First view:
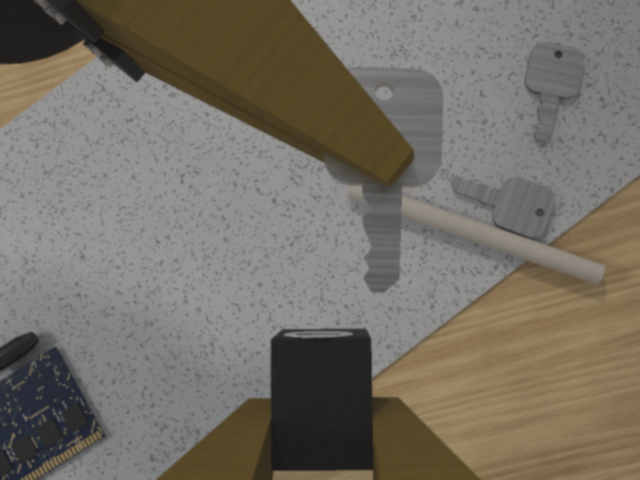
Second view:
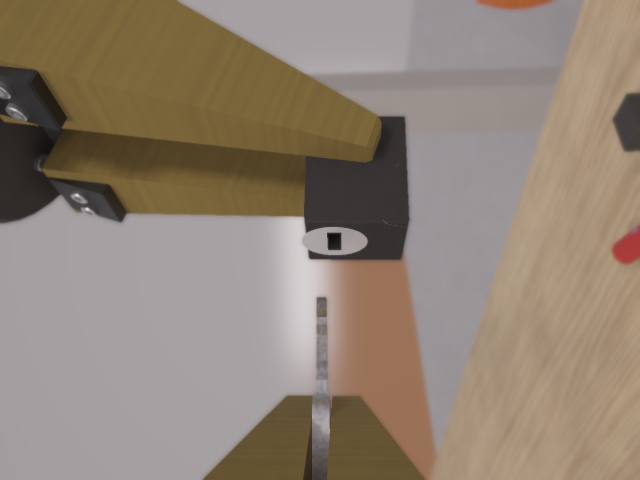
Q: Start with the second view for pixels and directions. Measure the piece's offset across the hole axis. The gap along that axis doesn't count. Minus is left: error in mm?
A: -2.7 mm

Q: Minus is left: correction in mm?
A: 2.7 mm

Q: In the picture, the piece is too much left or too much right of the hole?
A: Too much left

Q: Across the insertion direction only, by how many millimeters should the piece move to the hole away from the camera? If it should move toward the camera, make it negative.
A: -12.9 mm

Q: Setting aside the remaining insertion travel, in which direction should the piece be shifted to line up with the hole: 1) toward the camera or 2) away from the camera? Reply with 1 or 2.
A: 1

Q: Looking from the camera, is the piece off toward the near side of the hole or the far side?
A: Far side

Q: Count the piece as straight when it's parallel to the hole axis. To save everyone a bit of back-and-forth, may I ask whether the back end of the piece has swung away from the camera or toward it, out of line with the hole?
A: Away
